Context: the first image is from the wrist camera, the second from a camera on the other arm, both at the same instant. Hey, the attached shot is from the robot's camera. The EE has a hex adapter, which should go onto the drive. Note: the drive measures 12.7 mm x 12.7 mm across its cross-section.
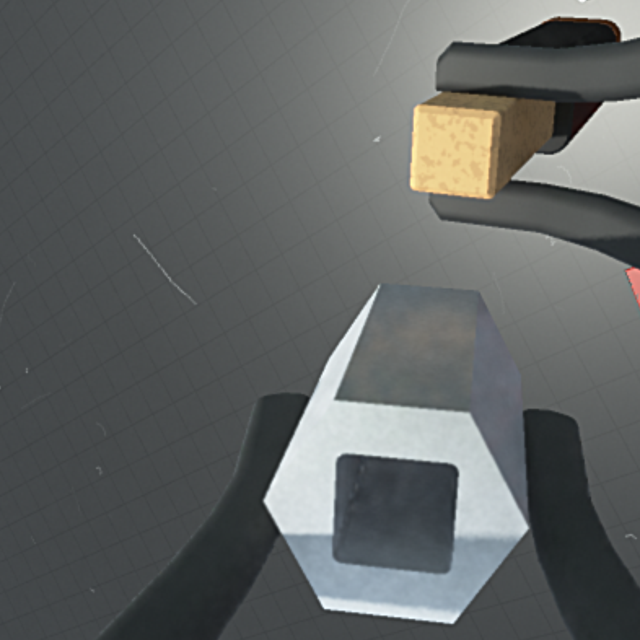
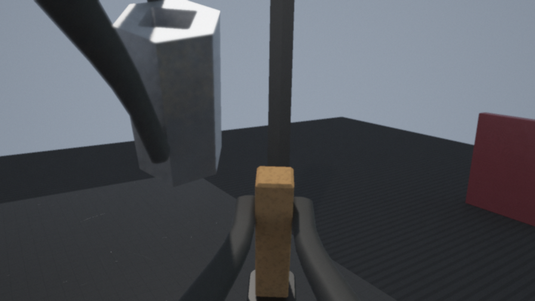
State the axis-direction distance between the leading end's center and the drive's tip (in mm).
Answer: 5.1

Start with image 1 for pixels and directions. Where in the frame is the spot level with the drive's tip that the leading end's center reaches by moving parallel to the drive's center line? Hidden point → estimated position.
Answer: (433, 354)

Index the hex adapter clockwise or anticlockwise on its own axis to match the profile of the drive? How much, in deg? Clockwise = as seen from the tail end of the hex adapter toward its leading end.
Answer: 0 deg

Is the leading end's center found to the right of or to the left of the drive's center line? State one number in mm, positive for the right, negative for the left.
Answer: -2.1

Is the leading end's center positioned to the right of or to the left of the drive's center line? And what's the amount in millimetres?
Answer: 2.1 mm left

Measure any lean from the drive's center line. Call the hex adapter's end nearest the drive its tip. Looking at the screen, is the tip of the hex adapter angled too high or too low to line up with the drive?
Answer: Too low

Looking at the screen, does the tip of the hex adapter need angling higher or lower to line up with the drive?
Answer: Higher

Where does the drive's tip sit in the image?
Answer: (453, 153)

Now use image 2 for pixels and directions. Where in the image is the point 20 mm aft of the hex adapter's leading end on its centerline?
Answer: (177, 108)

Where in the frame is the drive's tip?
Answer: (275, 174)

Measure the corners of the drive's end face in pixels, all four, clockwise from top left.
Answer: (259, 166), (290, 167), (291, 184), (258, 183)

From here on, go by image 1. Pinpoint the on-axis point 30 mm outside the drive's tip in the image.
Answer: (391, 199)

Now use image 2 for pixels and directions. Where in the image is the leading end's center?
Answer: (182, 157)

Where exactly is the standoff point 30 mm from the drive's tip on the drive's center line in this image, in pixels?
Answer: (277, 90)

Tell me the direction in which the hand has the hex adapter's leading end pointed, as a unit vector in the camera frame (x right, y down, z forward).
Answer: [-0.06, 0.76, 0.65]

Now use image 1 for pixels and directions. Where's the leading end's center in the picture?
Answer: (424, 366)

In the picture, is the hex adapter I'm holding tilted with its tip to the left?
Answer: Yes

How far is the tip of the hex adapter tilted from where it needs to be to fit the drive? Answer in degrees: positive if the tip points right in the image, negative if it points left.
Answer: -12°

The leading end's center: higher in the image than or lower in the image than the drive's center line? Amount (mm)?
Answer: 31.3 mm lower

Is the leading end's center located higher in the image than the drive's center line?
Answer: No

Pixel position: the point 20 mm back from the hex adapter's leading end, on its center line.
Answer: (414, 416)

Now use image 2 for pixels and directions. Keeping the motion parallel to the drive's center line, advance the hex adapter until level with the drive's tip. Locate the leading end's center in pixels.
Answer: (183, 170)

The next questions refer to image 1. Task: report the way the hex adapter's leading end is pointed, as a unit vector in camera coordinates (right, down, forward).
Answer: [0.14, -0.26, 0.96]

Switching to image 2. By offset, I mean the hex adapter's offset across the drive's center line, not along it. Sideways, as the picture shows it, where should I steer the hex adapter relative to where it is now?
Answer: Further right

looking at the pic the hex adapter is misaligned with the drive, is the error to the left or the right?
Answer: to the left
